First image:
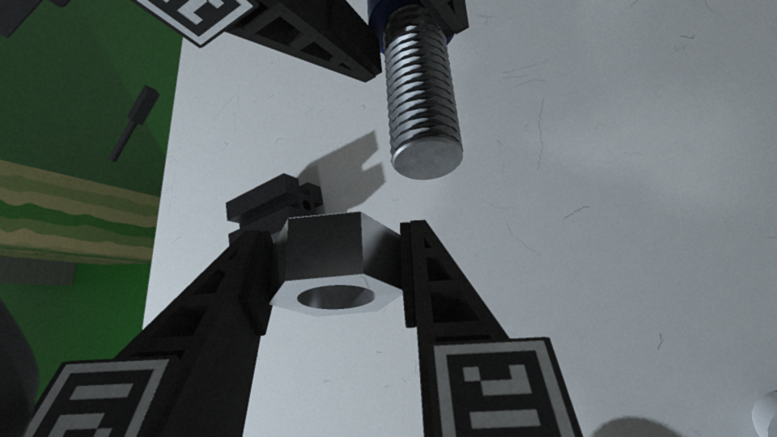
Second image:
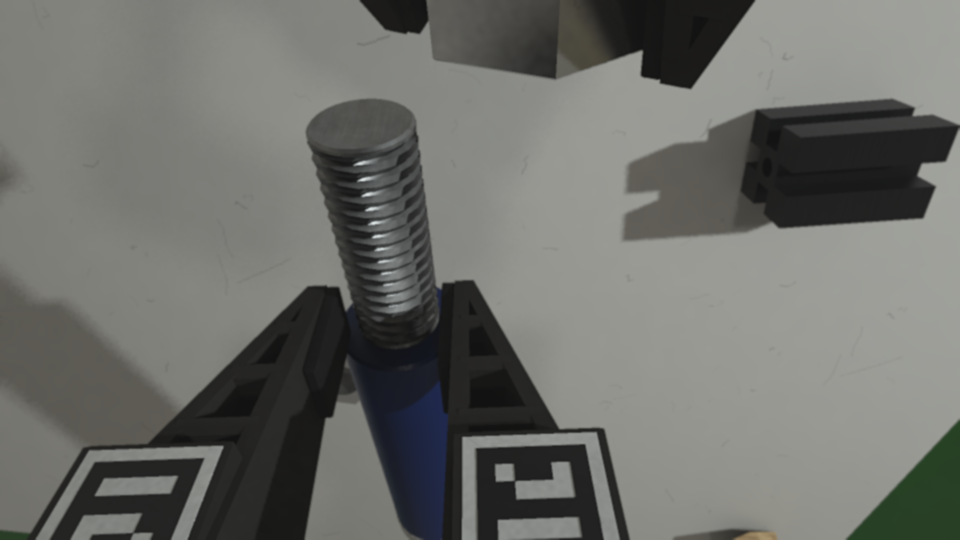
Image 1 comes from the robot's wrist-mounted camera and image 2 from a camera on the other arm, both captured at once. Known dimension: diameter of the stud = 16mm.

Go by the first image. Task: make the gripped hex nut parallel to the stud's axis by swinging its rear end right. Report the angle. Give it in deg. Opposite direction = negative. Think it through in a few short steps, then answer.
Leading end at (336, 240)
10 mm back along its center line: (336, 282)
If it were straight, that would be at (336, 282)
The difference has a component of 0.8 px right
At about 4.63 px/mm, that's 0.8 / 4.63 = 0.2 mm
Its rear end leans asin(0.2 / 10) = 1° that way, so its leading end points left
=> -1

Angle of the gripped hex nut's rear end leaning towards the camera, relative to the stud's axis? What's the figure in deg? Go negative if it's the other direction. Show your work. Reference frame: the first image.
Leading end at (336, 240)
10 mm back along its center line: (336, 282)
If it were straight, that would be at (336, 282)
The difference has a component of 0.1 px towards the camera
At about 1.62 px/mm, that's 0.1 / 1.62 = 0.1 mm
Its rear end leans asin(0.1 / 10) = 1° that way, so its leading end points away from the camera
=> 1

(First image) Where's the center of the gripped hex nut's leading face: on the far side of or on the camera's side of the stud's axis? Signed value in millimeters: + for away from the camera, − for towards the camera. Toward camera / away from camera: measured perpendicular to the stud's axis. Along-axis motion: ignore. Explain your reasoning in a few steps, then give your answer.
The first image: leading end at (336, 240), stud at (427, 161)
The second image: leading end at (537, 30), stud at (360, 122)
Let g be the gap along the axis, d the offset away from the first image's camera, and s the offset to the right in the first image
s ≈ -21.0 mm
In the first image it looks 15.1 mm out along the axis: 0.83 g + 0.56 d + 0.08 s = 15.1
In the second image it looks 23.3 mm across the axis (right is positive): 0.72 d - 0.7 s = 23.3
Solving: g = 12.2 mm, d = 11.9 mm
=> 11.9

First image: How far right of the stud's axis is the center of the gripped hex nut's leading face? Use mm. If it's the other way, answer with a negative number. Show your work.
Leading end at (336, 240), stud at (427, 161)
Gap along the axis ≈ 12.0 mm
Pushed straight on, it lands at (336, 194)
Its miss has a component of 92.3 px left
Scale that way ≈ 4.39 px/mm
Offset = 92.3 / 4.39 = 21.0 mm
=> -21.0

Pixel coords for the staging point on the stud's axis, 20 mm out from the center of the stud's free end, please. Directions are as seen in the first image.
(436, 246)

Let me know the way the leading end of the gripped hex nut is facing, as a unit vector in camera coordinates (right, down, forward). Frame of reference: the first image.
[-0.07, -0.88, 0.46]

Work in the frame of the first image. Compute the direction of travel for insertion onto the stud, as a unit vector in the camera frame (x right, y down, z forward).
[-0.05, -0.89, 0.46]

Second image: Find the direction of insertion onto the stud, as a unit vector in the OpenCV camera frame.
[0.03, 0.73, 0.69]

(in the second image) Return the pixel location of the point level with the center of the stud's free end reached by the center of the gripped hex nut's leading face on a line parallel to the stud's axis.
(533, 120)
